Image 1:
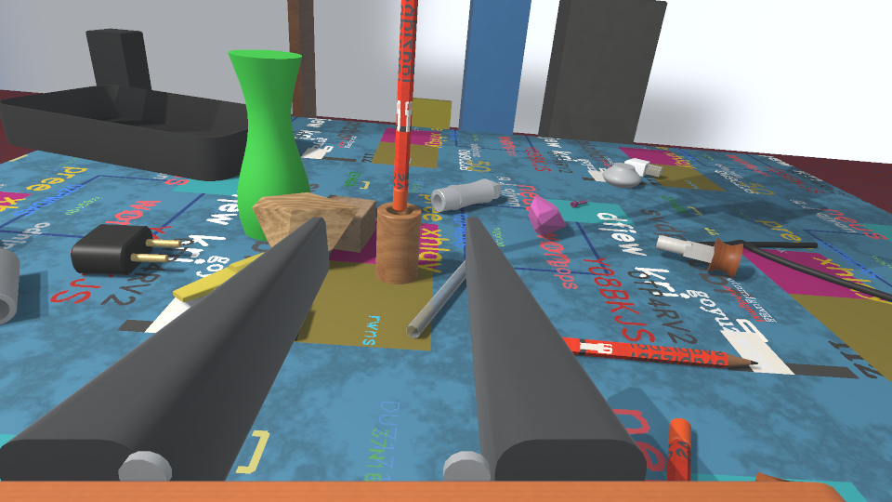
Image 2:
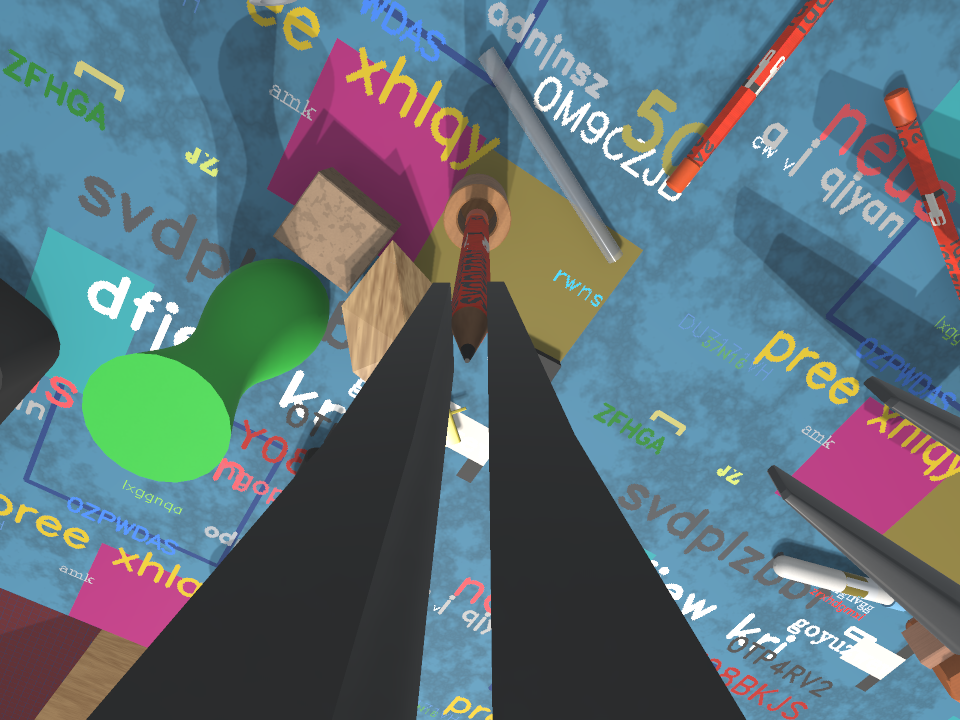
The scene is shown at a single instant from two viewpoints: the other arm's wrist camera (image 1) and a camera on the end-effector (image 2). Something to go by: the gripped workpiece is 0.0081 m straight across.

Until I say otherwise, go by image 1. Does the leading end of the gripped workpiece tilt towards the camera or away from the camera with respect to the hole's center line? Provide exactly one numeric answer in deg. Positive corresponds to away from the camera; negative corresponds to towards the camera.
0.0

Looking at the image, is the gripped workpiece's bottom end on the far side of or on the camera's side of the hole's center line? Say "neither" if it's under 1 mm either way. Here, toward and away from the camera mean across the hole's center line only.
neither

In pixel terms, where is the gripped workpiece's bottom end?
[399, 209]

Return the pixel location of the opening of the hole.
[399, 209]

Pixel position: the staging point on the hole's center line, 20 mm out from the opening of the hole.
[401, 176]

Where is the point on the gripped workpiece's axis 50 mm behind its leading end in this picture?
[403, 121]

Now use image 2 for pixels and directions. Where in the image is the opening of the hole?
[477, 219]

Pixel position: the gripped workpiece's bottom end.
[477, 219]

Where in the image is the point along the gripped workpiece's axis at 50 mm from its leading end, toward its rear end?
[475, 247]

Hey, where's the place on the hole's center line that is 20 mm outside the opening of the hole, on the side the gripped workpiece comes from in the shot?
[476, 229]

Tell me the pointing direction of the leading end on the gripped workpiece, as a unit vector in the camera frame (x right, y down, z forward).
[0.01, -0.39, 0.92]

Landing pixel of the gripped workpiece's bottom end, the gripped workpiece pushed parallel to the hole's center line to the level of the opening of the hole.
[477, 219]

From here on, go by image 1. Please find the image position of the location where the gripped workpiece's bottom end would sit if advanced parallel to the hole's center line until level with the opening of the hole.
[399, 209]
